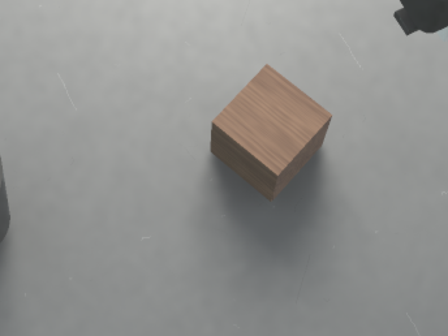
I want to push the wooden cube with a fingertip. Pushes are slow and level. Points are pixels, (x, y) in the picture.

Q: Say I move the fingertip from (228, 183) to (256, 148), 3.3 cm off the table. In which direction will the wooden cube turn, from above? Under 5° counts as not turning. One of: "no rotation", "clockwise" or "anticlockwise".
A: no rotation

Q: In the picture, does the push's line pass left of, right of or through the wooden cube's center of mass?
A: Through it

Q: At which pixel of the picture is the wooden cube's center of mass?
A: (269, 133)

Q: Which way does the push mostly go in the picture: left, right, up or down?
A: up
